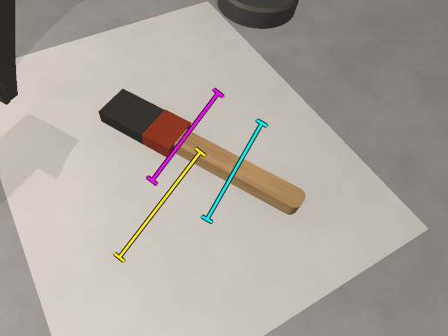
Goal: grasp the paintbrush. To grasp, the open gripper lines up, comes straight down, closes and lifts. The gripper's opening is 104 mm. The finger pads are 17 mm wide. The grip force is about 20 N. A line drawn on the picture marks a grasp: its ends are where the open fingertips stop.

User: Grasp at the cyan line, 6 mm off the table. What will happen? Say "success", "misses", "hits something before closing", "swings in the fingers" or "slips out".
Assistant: success
